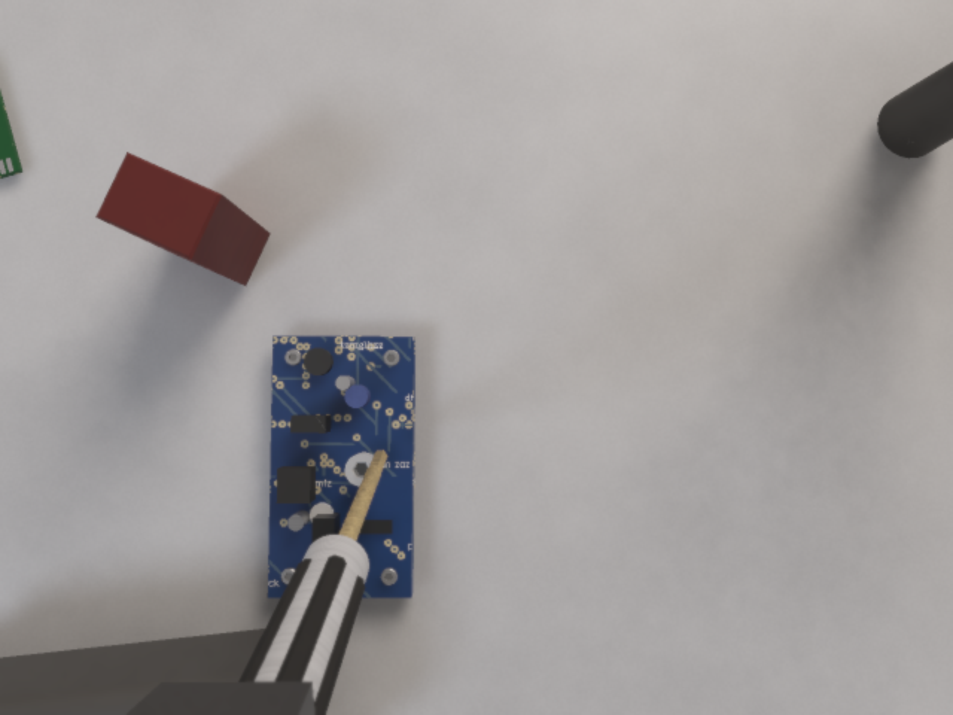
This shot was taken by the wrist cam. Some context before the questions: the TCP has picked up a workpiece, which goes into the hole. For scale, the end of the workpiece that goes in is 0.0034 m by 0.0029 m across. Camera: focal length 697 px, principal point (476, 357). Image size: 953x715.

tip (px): (380, 455)
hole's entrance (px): (361, 470)
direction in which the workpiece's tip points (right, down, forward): [0.02, -0.24, 0.97]

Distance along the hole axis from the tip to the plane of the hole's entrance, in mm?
Can't tell exactly from nearly end-on: about 0 to 8 mm. A side view would help.
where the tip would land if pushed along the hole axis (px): (381, 454)
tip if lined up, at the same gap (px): (359, 471)

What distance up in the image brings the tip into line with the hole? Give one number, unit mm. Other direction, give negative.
-3.7

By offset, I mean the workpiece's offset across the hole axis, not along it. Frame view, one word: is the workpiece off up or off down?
up

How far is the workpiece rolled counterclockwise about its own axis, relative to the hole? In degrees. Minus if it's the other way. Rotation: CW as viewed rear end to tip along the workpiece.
1

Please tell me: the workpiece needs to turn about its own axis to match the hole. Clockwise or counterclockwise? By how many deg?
1 deg clockwise

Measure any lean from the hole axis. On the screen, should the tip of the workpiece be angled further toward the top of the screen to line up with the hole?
No

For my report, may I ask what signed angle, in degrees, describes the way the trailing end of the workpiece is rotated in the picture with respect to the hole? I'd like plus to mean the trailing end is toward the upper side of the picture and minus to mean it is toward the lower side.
-17°

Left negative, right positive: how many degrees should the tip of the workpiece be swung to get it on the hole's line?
-2°

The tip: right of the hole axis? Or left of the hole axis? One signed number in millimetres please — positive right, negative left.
5.0

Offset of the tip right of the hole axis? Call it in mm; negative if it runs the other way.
5.0
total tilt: 17 deg
